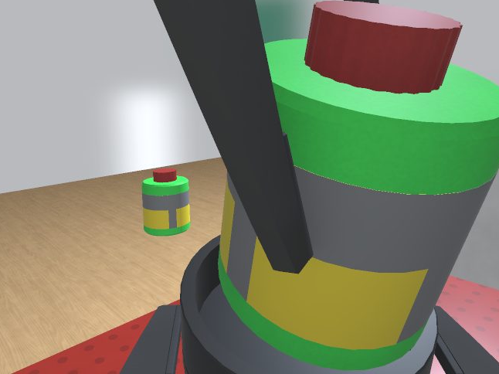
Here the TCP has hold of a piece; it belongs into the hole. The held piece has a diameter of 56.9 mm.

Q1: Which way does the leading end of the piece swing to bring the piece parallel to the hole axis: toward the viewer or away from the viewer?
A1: toward
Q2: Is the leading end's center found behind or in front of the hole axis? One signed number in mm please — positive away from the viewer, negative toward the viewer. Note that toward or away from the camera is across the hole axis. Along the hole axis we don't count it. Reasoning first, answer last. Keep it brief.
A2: Leading end at x=316, y=275, hole at x=302, y=283
Gap along the axis ≈ 4.5 mm
Pushed straight in, it lands at x=315, y=288
Its miss has a component of 2.5 px toward the viewer
Scale that way ≈ 2.32 px/mm
Offset = 2.5 / 2.32 = 1.1 mm
Answer: -1.1
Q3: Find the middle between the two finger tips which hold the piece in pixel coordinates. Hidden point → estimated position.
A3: x=351, y=194
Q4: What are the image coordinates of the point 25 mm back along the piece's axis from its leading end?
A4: x=334, y=204
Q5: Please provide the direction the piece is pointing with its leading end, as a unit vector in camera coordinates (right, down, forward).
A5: [-0.09, 0.89, 0.44]
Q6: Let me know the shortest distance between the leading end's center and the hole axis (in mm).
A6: 4.0
